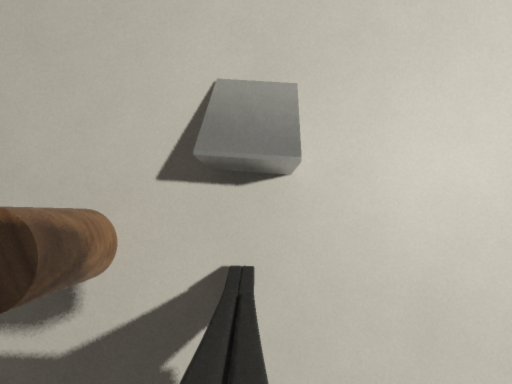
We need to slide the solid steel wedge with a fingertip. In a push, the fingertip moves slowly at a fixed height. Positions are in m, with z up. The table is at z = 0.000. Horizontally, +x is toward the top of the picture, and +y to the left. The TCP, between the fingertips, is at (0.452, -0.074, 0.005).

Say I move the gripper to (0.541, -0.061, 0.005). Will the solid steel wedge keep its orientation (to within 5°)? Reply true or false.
false

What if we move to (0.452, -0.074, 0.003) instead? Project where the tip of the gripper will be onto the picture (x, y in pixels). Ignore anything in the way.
(242, 280)

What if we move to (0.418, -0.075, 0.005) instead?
(243, 343)
